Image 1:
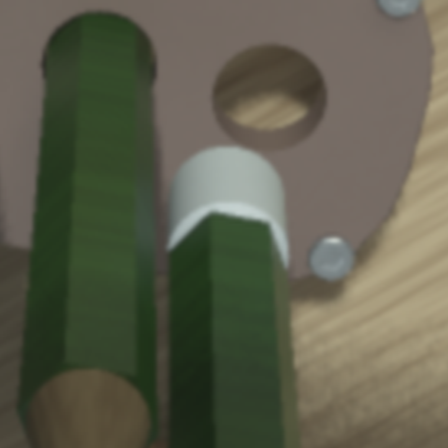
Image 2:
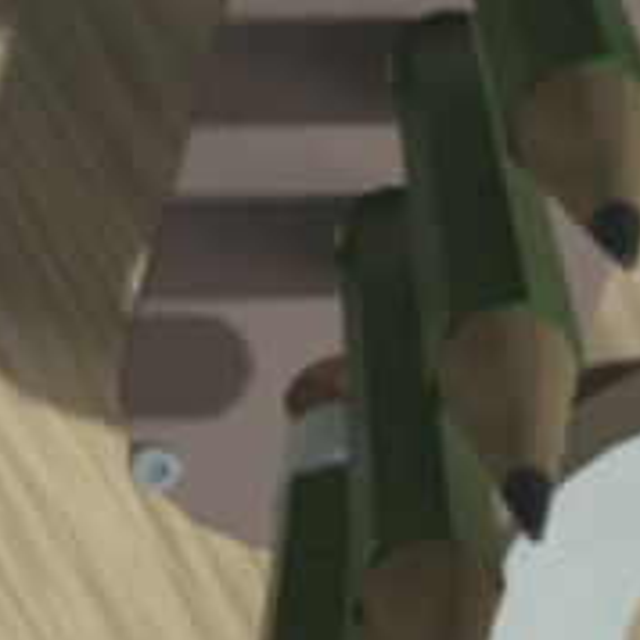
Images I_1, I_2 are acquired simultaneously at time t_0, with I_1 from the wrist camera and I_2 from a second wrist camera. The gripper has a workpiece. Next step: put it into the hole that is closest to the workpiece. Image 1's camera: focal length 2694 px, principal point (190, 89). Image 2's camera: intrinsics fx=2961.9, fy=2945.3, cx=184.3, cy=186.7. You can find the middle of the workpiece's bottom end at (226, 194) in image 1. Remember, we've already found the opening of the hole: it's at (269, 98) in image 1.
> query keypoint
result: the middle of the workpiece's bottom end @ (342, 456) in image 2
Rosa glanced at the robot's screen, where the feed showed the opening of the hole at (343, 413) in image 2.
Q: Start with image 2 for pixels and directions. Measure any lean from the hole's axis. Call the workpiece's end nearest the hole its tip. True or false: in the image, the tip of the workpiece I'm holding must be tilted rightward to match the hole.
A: False
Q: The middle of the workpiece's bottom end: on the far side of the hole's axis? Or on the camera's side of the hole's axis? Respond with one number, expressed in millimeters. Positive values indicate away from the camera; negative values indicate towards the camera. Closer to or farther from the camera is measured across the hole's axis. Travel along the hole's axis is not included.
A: -4.7
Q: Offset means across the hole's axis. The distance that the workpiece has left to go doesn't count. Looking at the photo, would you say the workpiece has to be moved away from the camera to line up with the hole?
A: Yes
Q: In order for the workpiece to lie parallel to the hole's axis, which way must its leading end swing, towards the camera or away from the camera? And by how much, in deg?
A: 1° towards
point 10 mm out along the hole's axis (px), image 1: (274, 138)
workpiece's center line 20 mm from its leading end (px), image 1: (230, 304)
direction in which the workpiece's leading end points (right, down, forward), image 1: [0.00, -0.40, 0.92]
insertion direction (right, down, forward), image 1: [-0.02, -0.36, 0.93]
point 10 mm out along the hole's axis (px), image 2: (345, 457)
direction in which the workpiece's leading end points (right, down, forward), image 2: [0.08, -0.29, 0.95]
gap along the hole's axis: 20.9 mm
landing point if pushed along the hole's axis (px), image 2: (340, 362)
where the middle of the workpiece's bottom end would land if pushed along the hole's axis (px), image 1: (218, 105)
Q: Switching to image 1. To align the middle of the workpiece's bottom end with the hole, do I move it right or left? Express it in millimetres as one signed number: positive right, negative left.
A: +4.7
